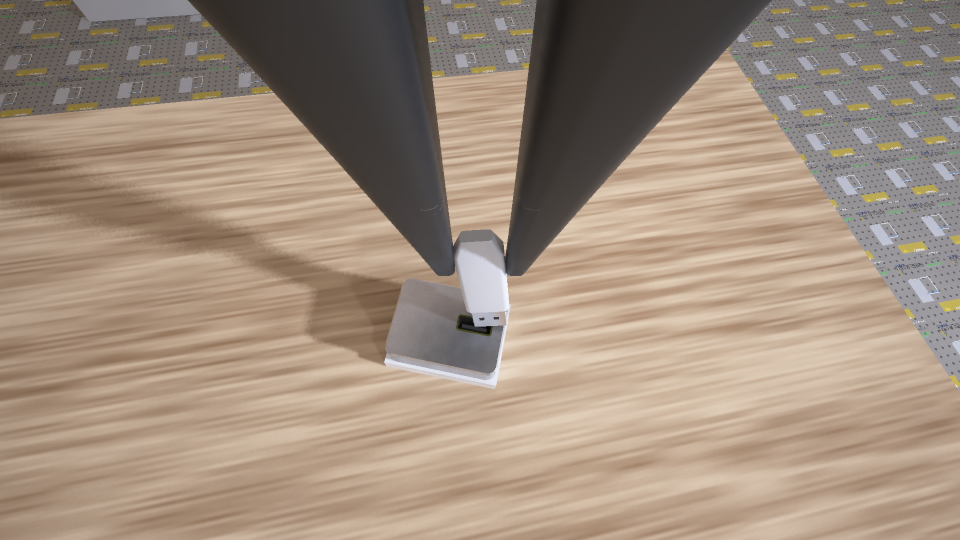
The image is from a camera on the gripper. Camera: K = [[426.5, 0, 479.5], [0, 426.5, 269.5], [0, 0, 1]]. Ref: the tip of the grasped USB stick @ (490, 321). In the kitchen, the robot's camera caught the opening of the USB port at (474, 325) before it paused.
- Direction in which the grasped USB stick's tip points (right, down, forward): [0.10, 0.60, 0.80]

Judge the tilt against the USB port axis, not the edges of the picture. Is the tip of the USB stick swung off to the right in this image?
Yes.

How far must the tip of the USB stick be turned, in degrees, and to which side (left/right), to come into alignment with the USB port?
10 degrees, left
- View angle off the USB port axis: 15°

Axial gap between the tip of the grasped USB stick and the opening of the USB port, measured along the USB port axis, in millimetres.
Hard to tell when looking along the axis: probably 0 to 17 mm. A side view would settle it.

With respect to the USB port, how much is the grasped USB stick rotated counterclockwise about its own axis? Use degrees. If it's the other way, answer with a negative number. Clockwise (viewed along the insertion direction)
11

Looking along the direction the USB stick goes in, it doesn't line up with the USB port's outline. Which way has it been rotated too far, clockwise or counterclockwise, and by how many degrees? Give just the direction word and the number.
counterclockwise 11
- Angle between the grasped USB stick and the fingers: 15°

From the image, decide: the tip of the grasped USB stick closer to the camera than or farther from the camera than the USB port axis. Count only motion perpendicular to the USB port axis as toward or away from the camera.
Farther

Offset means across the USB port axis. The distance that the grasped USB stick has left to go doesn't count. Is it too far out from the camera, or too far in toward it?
Too far out from the camera, 2 mm.

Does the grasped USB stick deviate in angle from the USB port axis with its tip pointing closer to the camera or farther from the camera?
Closer

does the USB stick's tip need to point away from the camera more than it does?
yes
